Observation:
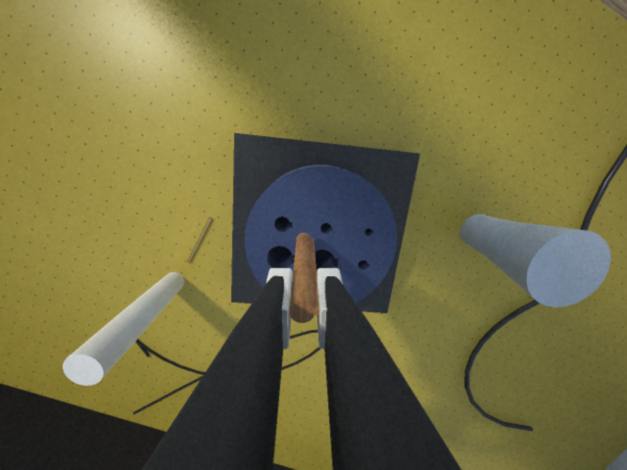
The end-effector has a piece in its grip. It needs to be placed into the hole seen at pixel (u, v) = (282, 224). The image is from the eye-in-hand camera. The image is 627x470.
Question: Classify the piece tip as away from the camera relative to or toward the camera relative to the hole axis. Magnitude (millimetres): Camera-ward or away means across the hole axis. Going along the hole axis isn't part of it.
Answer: 4.4 mm away
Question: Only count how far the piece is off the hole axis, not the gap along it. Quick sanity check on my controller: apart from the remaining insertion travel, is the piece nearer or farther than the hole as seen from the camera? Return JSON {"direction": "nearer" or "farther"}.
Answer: {"direction": "farther"}
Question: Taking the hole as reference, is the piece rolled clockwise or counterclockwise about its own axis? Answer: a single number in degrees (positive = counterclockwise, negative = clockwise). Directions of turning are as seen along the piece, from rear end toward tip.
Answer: 5
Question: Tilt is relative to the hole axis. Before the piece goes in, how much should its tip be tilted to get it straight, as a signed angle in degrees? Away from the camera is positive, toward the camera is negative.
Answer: +3°
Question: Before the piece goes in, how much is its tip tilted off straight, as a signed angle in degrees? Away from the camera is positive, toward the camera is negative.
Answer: -3°
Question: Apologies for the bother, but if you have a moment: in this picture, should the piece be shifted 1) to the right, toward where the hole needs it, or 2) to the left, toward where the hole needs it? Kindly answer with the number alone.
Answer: 2
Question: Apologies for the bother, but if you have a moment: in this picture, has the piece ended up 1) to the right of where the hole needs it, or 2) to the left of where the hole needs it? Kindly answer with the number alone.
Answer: 1
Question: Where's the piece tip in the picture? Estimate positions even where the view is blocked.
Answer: (303, 239)
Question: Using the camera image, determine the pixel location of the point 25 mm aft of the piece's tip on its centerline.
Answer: (303, 254)
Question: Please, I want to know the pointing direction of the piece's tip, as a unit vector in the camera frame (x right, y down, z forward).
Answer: [-0.03, -0.33, 0.94]
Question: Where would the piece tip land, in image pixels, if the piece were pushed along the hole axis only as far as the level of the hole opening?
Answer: (303, 233)
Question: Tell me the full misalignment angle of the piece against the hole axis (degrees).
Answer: 3
